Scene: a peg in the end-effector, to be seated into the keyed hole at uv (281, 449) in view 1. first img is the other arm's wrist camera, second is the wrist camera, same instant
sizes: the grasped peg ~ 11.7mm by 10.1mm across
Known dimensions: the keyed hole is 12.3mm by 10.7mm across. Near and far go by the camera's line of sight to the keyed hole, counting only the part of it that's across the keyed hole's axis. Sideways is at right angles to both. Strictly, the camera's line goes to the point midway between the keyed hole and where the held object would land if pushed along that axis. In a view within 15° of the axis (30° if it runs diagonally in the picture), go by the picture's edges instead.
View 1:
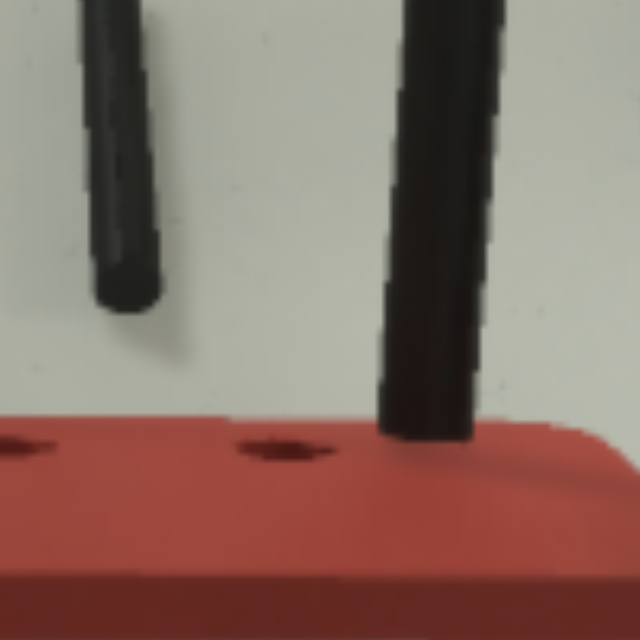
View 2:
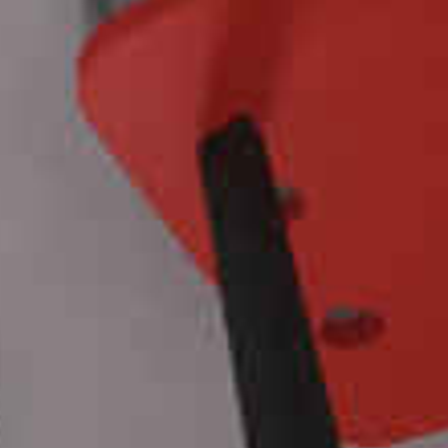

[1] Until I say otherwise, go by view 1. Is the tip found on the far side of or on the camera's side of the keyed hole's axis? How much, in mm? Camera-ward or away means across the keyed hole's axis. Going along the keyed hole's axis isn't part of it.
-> Far side, 2.8 mm
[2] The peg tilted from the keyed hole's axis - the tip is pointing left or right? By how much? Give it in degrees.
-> 0.0°
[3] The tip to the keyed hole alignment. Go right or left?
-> Left
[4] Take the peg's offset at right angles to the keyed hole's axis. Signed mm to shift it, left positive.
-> 16.2 mm
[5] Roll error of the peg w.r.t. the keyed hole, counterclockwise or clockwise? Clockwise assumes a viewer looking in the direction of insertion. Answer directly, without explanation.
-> Clockwise
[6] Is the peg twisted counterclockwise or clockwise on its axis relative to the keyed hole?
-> Clockwise
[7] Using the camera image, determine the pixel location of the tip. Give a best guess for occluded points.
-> [418, 431]
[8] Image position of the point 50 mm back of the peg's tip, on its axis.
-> [447, 16]
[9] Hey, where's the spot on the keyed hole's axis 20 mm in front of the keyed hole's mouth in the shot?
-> [290, 287]
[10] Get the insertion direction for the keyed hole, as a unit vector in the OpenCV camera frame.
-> [-0.03, 0.97, 0.24]
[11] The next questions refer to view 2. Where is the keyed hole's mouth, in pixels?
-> [269, 210]
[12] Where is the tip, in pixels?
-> [230, 151]
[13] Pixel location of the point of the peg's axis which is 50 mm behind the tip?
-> [283, 401]
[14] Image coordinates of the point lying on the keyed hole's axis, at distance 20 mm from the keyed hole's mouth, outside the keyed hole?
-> [289, 294]
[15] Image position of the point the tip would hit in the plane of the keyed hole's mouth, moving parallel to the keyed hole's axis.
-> [228, 141]
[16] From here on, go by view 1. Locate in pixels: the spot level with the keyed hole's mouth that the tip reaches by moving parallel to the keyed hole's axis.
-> [416, 452]
